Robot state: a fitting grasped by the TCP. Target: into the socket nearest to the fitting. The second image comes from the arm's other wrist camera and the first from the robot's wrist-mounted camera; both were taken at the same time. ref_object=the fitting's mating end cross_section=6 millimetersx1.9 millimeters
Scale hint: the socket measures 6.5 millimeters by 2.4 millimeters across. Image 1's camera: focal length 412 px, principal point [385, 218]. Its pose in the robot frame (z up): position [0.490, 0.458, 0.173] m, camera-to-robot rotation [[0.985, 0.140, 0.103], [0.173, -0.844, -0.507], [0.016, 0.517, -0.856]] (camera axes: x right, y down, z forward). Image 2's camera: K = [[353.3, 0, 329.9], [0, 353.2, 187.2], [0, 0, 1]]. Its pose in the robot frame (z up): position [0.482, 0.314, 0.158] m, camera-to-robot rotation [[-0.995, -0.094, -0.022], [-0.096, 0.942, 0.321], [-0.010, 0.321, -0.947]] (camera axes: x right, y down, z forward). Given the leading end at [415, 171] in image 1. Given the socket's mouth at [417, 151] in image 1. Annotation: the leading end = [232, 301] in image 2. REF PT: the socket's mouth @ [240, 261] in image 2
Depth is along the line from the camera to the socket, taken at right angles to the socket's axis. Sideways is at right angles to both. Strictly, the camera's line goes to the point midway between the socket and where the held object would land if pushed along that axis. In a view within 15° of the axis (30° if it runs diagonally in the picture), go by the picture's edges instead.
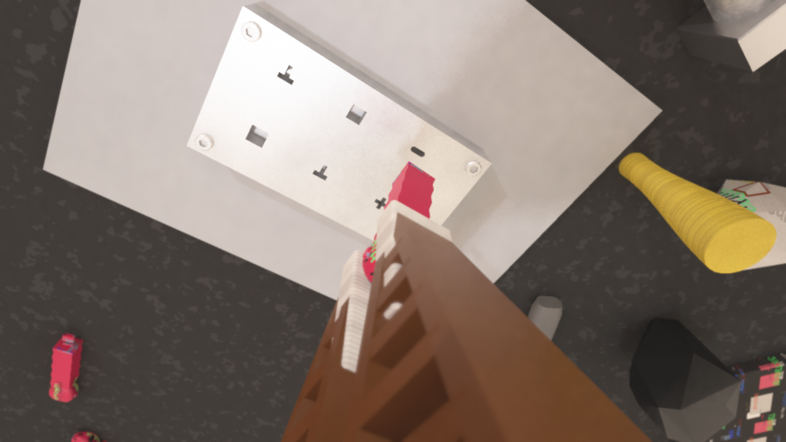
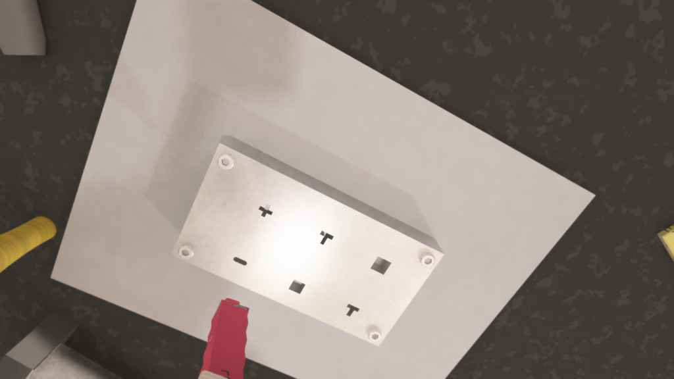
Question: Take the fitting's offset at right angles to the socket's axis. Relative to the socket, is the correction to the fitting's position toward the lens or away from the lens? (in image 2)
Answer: Toward the lens
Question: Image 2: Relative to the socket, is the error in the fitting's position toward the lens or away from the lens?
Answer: Away from the lens
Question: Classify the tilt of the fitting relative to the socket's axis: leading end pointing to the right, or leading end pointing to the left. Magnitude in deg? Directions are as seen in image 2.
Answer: Left, 9°
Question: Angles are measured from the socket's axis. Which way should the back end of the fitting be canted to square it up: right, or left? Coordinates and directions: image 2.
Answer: It should be canted left.
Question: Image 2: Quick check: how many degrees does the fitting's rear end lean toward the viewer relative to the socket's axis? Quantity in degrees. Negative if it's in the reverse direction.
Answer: 5
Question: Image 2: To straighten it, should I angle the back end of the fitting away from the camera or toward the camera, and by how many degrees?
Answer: Away from the camera, 5 degrees
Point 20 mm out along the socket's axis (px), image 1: [422, 172]
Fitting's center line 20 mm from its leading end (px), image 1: [409, 198]
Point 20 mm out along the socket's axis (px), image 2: [227, 287]
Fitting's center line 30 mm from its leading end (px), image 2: [223, 362]
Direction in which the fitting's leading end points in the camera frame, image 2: [-0.17, -0.31, 0.94]
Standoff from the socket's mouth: 25 mm
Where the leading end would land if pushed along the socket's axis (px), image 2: [247, 266]
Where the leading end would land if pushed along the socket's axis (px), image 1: [410, 144]
